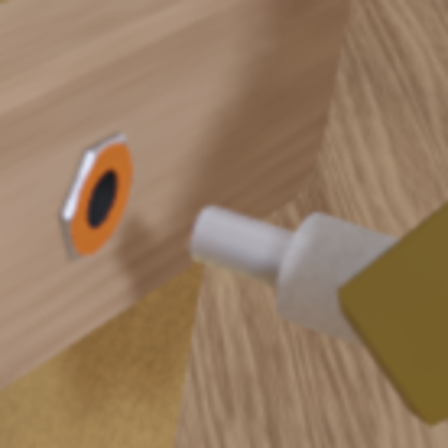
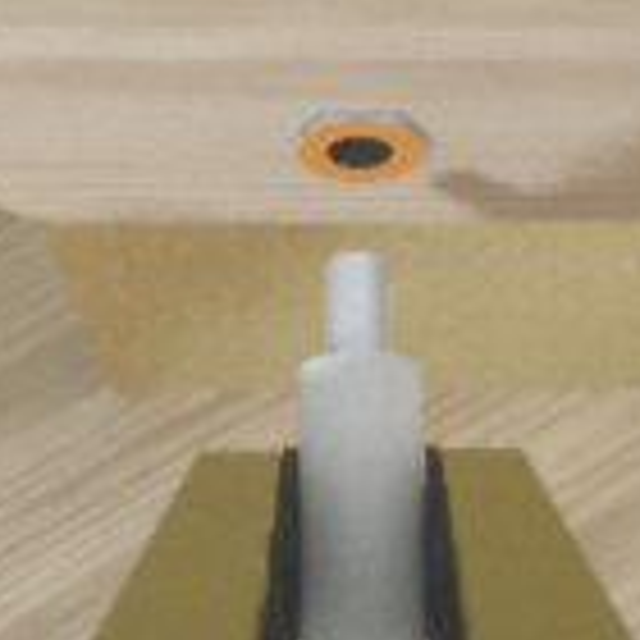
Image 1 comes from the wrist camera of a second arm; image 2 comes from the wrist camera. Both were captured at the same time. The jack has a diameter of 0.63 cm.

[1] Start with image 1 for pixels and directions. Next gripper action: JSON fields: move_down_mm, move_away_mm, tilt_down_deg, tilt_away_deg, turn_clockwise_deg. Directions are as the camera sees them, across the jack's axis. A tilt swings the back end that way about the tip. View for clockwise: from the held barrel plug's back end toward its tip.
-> {"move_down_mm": 0.1, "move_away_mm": 0.3, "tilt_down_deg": 0, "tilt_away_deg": 0, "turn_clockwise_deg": 0}

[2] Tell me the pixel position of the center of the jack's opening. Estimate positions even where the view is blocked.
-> (102,199)

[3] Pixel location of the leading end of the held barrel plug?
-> (196,230)

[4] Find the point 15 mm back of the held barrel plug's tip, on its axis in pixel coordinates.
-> (340,279)

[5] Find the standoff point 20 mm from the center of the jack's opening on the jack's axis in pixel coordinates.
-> (285,262)

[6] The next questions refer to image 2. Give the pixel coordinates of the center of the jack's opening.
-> (360,152)

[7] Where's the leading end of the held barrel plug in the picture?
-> (358,257)

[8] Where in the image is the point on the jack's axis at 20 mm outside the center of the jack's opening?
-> (361,356)

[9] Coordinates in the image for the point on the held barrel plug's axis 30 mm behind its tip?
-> (362,589)

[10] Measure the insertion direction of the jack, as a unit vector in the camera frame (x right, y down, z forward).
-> [-0.02, -0.94, 0.33]

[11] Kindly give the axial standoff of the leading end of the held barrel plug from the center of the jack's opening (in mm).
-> 10.6 mm

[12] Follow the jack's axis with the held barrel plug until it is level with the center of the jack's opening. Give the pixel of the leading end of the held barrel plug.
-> (357,151)

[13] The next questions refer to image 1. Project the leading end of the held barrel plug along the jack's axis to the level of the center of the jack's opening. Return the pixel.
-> (101,197)

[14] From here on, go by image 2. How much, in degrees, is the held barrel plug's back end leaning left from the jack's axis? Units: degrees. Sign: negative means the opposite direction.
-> 0
